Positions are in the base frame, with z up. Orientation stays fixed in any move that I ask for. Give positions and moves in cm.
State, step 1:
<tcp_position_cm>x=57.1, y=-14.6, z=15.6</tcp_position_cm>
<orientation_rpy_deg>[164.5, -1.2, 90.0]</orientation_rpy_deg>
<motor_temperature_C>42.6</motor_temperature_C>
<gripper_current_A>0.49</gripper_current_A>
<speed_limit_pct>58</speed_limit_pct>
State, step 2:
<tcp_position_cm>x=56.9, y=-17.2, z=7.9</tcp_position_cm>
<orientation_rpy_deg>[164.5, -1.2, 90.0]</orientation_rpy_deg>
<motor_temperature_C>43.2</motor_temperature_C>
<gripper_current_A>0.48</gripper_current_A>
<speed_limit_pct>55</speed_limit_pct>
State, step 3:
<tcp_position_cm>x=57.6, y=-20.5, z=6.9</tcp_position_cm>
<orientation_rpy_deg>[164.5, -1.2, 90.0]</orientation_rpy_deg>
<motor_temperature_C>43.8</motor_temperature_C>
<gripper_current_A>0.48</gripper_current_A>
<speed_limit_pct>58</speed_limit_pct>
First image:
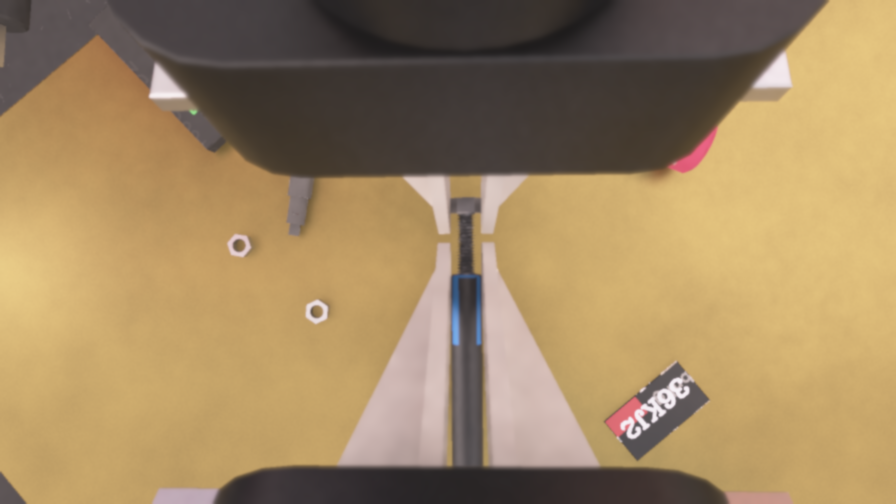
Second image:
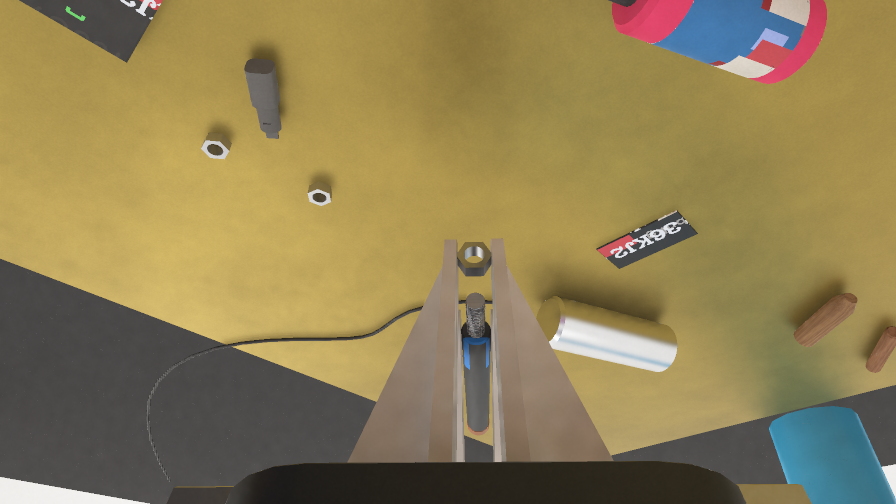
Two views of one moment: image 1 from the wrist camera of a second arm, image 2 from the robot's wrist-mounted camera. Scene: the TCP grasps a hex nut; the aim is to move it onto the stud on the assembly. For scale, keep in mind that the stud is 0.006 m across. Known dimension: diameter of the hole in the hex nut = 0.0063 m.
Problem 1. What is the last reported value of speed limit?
58%
